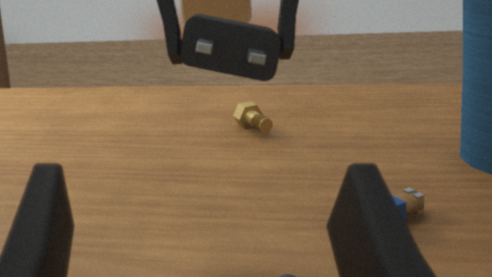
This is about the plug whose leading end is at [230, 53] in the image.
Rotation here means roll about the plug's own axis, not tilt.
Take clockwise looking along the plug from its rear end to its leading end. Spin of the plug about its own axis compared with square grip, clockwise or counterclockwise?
Counterclockwise
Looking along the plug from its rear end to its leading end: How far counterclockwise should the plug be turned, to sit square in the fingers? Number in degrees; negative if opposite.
-14
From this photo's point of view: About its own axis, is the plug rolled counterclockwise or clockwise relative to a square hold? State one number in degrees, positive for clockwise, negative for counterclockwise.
14
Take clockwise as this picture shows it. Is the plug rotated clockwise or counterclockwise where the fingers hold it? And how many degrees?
14° clockwise
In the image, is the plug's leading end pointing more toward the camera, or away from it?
Toward
